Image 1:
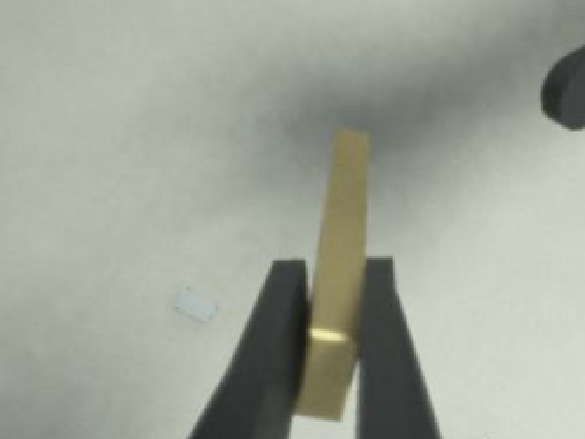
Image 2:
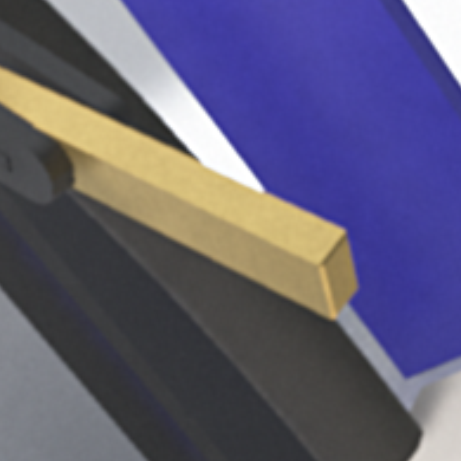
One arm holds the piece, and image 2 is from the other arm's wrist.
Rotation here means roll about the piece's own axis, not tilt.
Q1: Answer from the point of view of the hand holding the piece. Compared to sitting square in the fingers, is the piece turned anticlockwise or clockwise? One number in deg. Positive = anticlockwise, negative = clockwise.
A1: -14

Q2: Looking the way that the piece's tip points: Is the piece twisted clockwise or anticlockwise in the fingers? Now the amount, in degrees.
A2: 14 degrees clockwise

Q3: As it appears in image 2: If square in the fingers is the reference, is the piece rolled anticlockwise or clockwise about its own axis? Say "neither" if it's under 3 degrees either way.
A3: Anticlockwise
